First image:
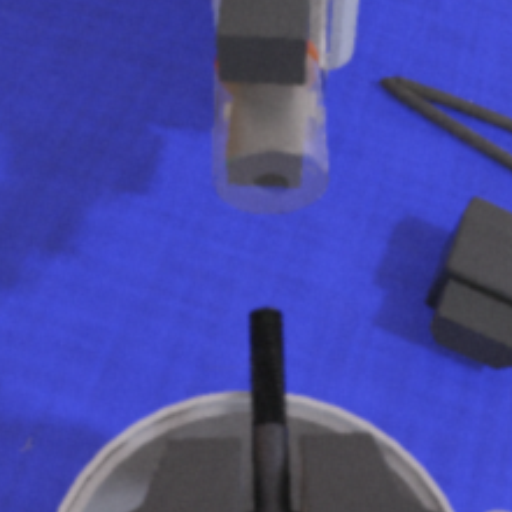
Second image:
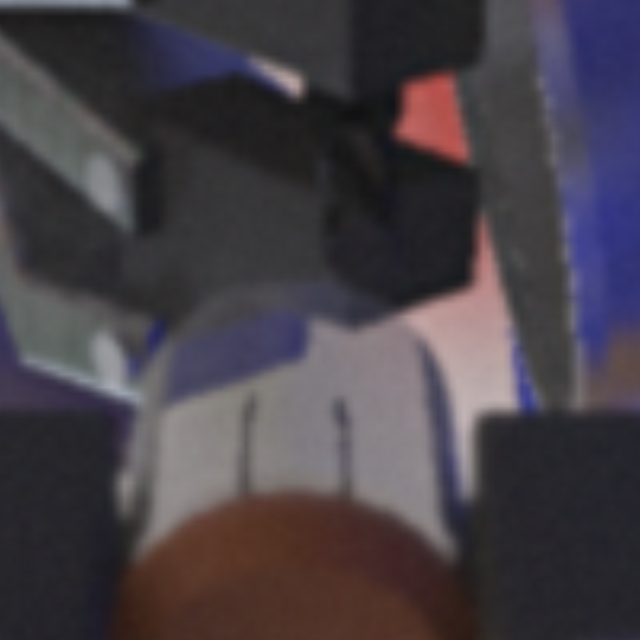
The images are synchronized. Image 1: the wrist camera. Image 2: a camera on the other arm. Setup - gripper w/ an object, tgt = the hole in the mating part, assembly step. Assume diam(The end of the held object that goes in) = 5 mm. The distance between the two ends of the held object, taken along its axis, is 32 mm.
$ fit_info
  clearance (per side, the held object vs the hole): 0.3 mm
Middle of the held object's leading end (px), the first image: [265, 313]
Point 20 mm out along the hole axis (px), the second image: [295, 269]
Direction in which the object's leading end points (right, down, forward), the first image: [-0.04, -0.91, 0.41]
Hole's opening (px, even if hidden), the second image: [295, 420]
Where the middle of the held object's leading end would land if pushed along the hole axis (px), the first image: [262, 200]
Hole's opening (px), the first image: [271, 184]
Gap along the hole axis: 18.6 mm
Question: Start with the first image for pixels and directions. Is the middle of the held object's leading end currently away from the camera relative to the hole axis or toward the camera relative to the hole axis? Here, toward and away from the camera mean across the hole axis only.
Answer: Away
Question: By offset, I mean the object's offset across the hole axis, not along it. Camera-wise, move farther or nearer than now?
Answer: Nearer
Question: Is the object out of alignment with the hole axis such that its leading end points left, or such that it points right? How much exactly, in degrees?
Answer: 0°
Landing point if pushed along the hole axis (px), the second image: [373, 398]
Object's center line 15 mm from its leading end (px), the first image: [269, 417]
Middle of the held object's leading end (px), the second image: [364, 258]
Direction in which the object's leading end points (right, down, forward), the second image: [0.00, 0.33, -0.94]
